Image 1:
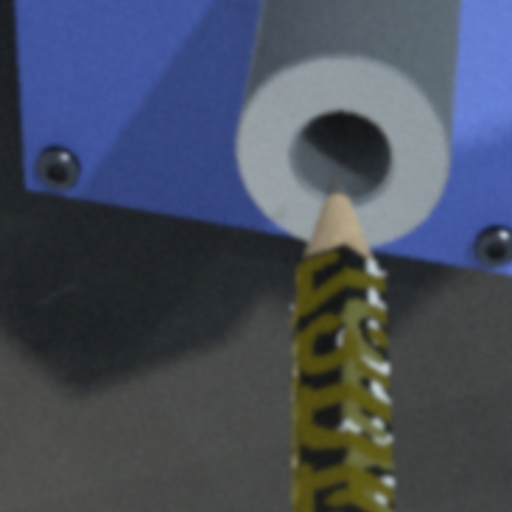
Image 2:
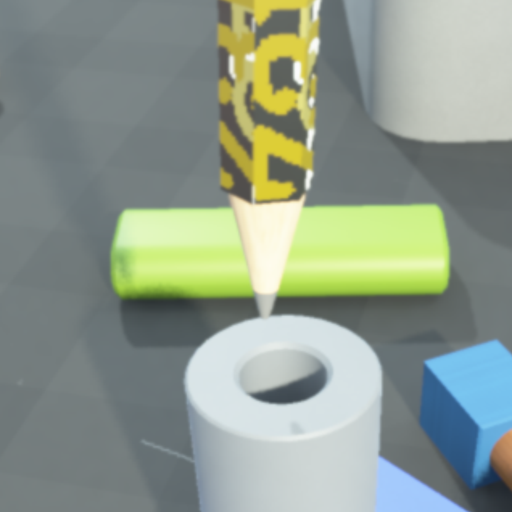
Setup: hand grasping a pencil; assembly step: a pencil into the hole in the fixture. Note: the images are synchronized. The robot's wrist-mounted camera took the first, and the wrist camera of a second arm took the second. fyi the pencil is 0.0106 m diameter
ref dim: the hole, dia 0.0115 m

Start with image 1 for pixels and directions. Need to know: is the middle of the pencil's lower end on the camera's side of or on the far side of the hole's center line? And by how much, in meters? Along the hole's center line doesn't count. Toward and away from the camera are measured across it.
0.002 m to the camera's side

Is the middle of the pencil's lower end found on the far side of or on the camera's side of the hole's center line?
Camera's side

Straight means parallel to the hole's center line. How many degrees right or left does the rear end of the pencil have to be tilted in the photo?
5° left.

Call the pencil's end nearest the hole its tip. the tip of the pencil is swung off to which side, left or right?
left
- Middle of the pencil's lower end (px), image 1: [336, 181]
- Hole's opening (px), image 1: [342, 159]
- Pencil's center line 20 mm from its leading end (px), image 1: [338, 301]
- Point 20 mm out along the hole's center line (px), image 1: [328, 273]
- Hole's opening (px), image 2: [283, 372]
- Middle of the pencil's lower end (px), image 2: [264, 317]
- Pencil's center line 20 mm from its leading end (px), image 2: [266, 162]
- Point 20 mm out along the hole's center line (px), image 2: [277, 235]
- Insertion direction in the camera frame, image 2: [0.01, 0.72, 0.70]
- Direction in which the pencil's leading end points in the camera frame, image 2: [-0.04, 0.77, 0.64]
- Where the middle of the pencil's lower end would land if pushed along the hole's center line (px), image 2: [267, 365]
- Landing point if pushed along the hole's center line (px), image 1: [342, 140]
